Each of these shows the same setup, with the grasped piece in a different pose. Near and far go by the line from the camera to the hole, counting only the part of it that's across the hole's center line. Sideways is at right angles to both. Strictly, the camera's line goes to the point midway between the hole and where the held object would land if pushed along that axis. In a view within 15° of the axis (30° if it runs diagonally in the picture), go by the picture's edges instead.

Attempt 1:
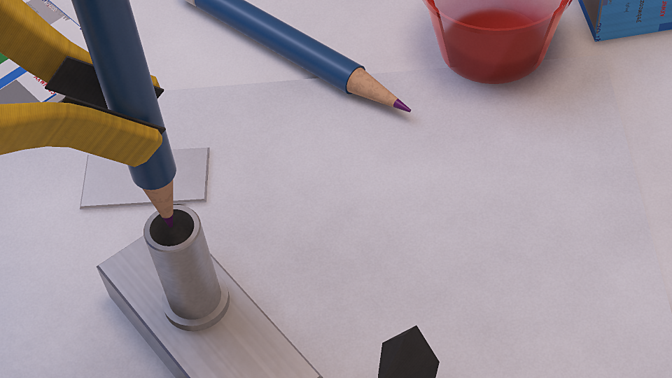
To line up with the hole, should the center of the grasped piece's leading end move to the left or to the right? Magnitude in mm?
right, 0.1 mm
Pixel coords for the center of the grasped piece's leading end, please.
[170, 225]
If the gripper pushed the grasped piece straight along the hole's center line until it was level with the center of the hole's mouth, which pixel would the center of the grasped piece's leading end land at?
[171, 227]
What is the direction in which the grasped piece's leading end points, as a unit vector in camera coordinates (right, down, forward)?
[0.05, 0.58, 0.81]

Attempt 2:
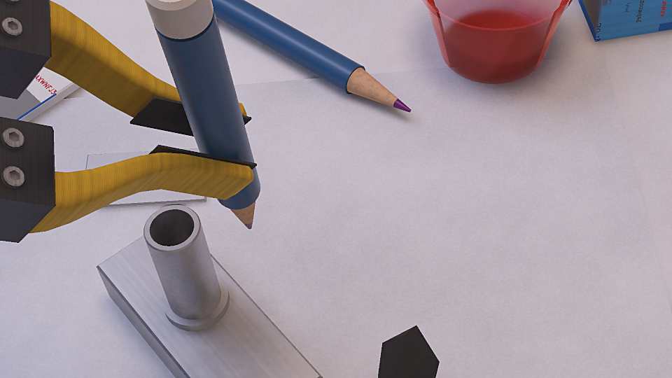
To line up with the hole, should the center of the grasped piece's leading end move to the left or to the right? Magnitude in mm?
left, 19.5 mm
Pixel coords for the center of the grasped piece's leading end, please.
[249, 227]
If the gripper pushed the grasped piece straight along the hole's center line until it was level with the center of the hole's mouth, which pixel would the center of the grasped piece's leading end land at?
[251, 232]
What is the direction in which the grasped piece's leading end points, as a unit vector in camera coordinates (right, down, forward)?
[0.05, 0.42, 0.91]

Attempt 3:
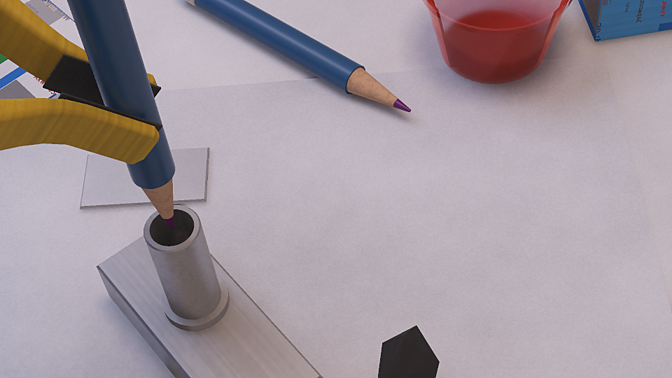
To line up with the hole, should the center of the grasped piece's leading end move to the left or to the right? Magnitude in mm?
0.0 mm
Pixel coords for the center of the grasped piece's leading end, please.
[171, 227]
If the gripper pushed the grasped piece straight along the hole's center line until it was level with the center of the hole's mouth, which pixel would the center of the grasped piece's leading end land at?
[171, 227]
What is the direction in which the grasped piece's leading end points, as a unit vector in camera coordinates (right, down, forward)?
[0.07, 0.60, 0.80]

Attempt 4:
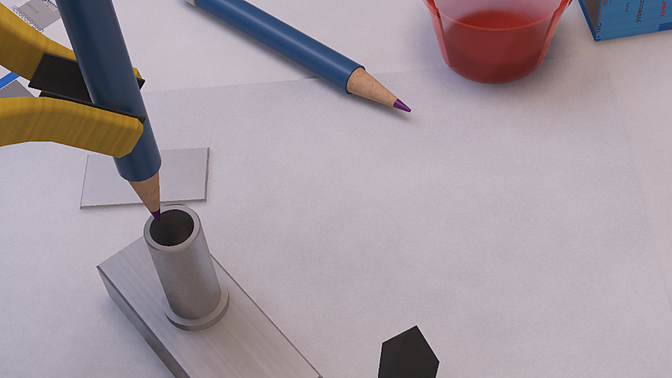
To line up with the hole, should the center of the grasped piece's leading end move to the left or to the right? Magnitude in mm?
right, 2.7 mm
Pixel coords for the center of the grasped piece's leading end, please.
[158, 220]
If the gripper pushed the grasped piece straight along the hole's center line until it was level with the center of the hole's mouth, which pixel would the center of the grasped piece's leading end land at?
[158, 220]
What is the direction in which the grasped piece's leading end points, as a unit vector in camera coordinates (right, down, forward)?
[0.07, 0.60, 0.80]

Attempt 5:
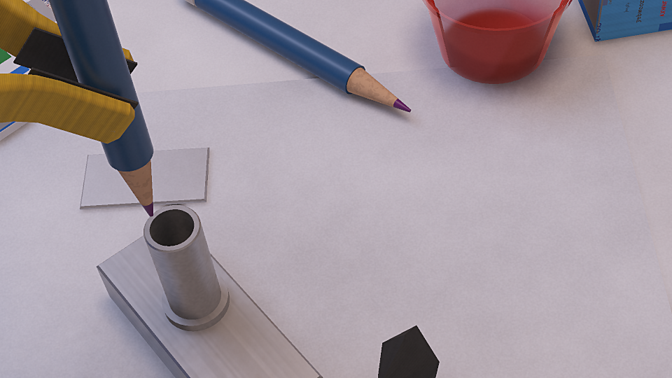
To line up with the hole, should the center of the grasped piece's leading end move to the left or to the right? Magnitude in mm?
right, 3.9 mm
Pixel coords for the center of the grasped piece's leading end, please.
[151, 215]
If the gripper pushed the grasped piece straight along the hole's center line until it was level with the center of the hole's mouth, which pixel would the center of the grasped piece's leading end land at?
[160, 240]
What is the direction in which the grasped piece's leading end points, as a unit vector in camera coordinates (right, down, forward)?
[0.07, 0.62, 0.78]

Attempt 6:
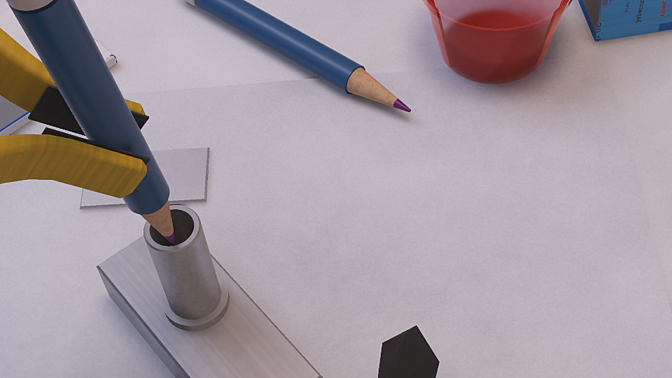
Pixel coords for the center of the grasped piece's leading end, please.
[173, 242]
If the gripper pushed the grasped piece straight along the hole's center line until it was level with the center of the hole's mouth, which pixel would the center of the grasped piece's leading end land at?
[173, 242]
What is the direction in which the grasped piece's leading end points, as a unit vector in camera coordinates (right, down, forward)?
[0.14, 0.52, 0.84]

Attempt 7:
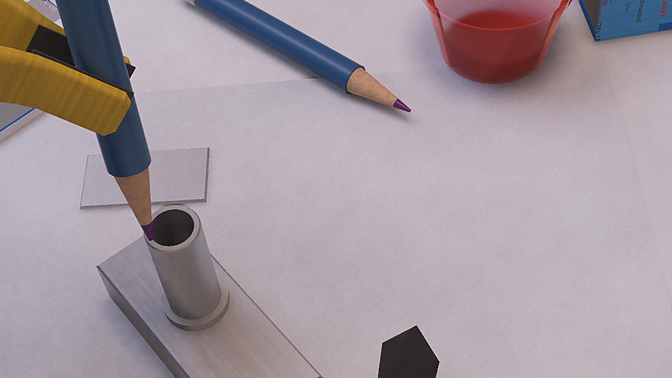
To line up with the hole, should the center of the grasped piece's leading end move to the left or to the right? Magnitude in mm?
right, 6.2 mm
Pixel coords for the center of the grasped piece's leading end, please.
[150, 239]
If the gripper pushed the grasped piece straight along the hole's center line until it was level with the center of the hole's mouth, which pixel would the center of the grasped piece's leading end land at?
[153, 248]
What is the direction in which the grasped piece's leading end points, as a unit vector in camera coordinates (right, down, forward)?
[0.12, 0.79, 0.60]

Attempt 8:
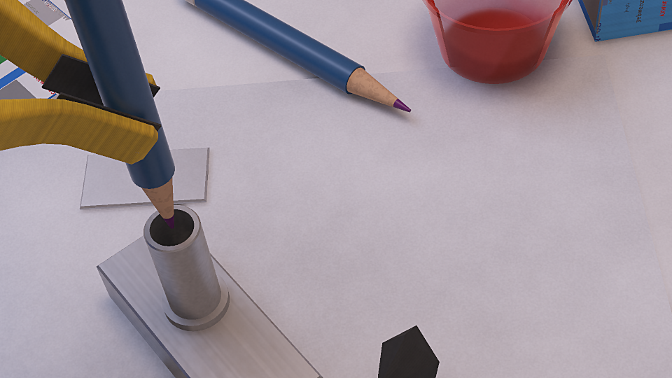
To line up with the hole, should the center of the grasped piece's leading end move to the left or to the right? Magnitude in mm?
left, 0.1 mm
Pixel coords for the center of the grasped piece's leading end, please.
[172, 227]
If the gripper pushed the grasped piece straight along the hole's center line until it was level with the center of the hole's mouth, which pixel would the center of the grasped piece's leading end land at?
[172, 227]
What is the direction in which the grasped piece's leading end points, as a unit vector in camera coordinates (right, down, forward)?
[0.08, 0.60, 0.80]
